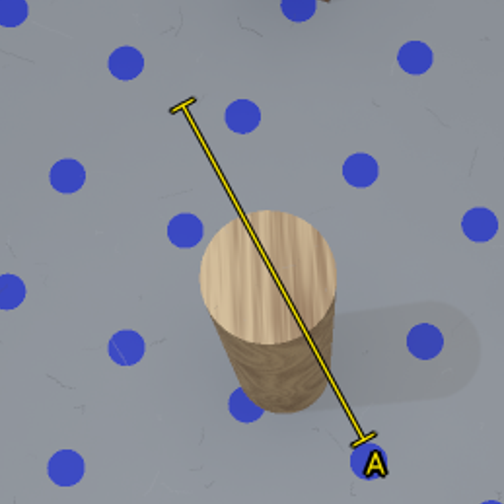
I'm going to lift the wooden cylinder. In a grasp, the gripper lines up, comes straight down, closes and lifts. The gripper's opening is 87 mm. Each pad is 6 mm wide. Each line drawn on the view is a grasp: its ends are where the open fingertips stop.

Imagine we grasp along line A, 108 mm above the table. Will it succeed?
No.
